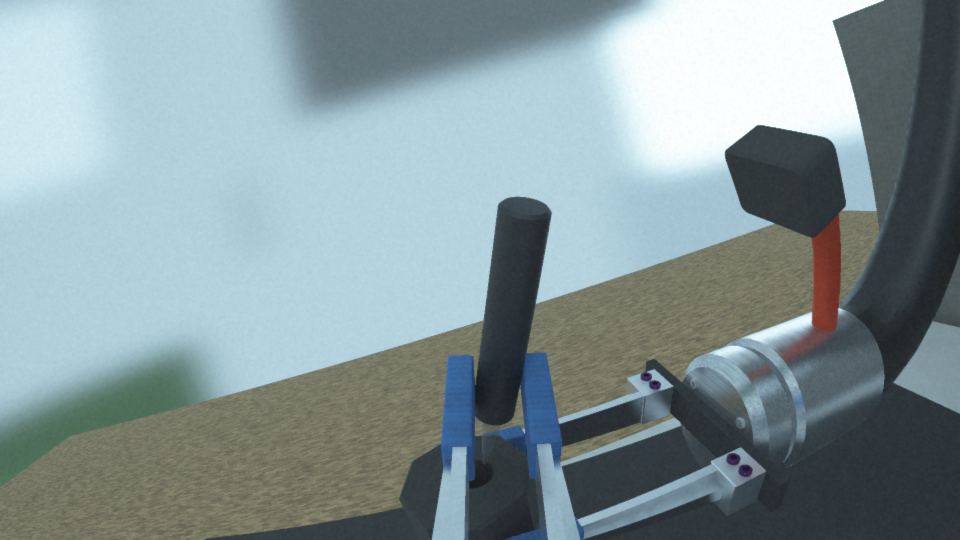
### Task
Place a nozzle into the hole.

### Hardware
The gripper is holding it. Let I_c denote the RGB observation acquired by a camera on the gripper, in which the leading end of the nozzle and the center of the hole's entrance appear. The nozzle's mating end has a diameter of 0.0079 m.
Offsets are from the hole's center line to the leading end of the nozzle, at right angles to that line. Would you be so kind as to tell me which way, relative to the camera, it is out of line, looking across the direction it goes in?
Away from the camera
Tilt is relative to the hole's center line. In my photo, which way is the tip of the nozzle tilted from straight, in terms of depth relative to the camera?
Away from the camera
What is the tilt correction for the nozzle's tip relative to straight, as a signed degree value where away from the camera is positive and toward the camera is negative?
-9°
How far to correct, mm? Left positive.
4.6 mm
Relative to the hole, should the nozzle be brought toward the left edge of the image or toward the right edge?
It should be brought toward the left edge.
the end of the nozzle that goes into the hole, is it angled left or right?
left
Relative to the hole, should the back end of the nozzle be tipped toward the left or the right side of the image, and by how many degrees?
Toward the left side, 16 degrees
